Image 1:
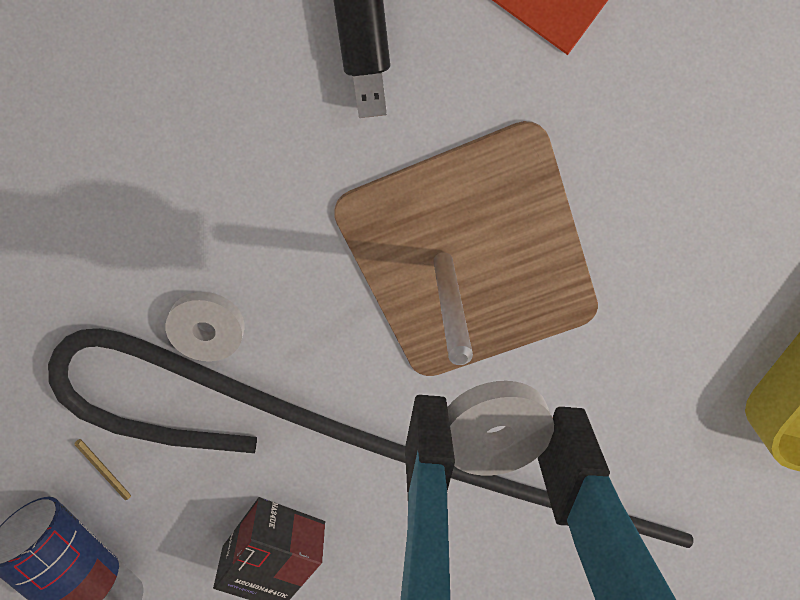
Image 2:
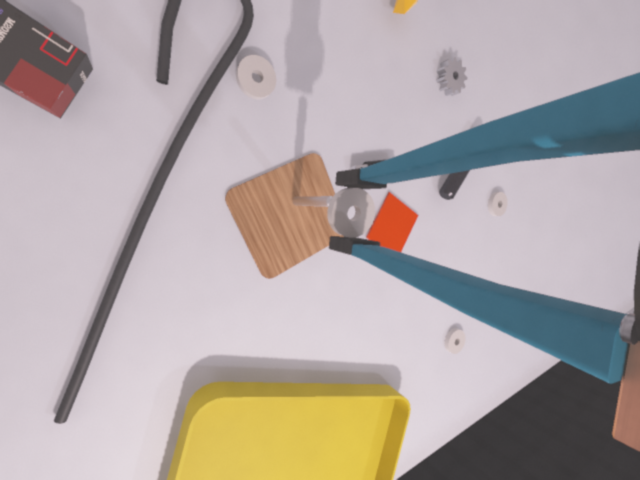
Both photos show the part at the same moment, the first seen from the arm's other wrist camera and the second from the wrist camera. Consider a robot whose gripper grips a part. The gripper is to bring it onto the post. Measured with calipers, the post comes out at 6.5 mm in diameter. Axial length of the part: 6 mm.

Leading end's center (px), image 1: x=493, y=420
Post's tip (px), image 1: x=461, y=359
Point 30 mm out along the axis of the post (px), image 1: x=476, y=441
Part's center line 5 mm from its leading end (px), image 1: x=498, y=436
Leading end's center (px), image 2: x=348, y=211
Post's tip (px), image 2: x=332, y=201
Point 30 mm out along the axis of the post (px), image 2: x=361, y=201
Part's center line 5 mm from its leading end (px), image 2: x=353, y=213
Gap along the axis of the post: 21.2 mm
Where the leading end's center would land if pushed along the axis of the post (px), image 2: x=329, y=210
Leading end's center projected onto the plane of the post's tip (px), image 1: x=481, y=365
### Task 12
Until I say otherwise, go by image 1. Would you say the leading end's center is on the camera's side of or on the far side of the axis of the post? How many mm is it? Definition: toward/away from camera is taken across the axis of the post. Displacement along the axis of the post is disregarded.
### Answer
Far side, 3.3 mm
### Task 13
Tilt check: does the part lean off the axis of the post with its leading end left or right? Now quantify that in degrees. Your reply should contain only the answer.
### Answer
Left, 4.5°
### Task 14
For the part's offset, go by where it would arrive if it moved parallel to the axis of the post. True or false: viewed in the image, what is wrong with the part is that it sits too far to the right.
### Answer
True
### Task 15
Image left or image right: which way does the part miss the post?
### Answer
Image right
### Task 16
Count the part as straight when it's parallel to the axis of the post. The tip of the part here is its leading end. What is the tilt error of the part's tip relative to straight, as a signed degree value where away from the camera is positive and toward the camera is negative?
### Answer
-3.8°
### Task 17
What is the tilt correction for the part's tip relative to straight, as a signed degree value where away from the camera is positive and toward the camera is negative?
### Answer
+3.8°
